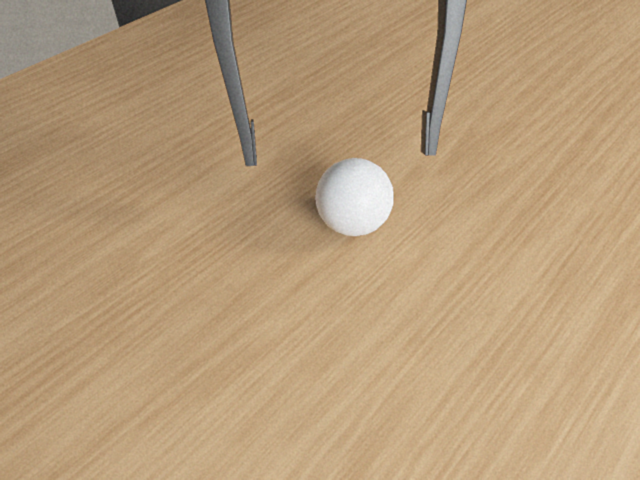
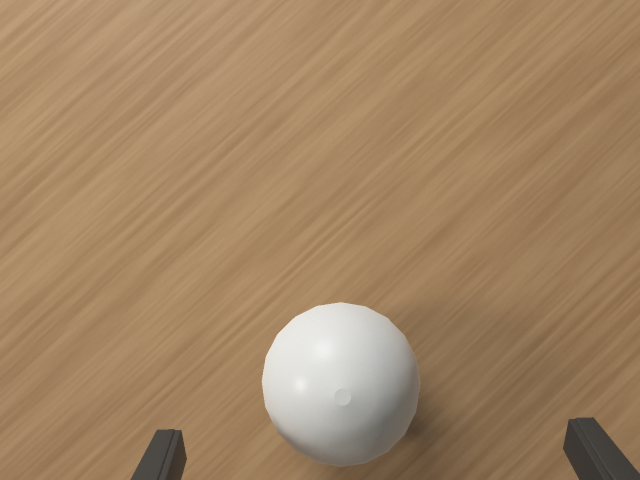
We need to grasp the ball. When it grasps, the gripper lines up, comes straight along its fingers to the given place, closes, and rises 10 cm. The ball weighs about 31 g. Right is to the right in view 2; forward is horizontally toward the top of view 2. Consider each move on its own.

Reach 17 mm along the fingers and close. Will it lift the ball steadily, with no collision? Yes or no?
Yes

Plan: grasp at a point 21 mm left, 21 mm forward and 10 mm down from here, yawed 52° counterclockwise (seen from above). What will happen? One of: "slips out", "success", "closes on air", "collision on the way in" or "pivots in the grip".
slips out

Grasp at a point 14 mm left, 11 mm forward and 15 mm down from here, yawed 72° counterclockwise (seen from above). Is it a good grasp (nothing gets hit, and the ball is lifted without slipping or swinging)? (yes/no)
yes

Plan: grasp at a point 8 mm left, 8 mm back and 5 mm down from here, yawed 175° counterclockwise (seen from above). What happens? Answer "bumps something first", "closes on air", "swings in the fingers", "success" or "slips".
slips

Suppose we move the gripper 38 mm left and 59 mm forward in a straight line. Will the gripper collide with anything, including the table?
No.

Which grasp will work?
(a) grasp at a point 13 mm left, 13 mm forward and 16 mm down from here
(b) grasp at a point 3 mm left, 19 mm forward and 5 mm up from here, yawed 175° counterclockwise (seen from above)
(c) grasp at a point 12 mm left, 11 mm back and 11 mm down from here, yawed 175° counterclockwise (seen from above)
(a)

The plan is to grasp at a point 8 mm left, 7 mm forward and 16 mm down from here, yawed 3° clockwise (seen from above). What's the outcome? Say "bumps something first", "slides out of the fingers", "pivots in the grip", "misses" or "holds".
holds

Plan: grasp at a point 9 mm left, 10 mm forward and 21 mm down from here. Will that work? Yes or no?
Yes

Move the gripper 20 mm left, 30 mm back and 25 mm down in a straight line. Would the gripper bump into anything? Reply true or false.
false

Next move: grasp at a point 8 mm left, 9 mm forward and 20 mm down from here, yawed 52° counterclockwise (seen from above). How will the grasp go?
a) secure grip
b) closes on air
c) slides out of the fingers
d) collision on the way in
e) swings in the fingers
a

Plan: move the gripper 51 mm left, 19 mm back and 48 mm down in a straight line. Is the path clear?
No.

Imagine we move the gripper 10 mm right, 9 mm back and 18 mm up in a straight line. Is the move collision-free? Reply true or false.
true
